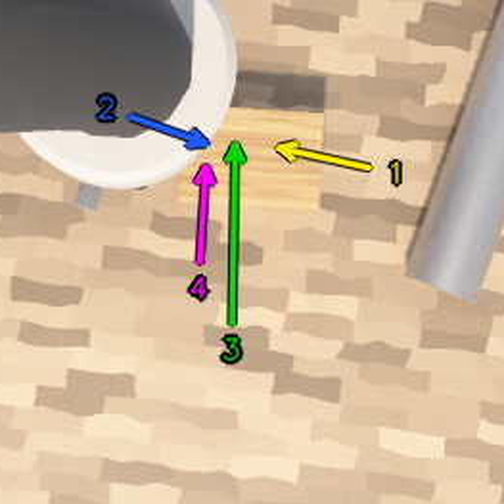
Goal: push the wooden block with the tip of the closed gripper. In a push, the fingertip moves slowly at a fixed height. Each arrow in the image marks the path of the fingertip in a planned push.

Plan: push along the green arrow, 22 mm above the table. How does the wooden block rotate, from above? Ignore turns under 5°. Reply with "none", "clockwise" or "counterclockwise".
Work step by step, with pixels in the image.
The push goes from [232, 323] to [235, 145].
In the image, it goes mostly up.
The center of mass is at [249, 158].
The push's line passes left of the center of mass.
Pushing up, left of the center of mass, turns it clockwise.
Answer: clockwise
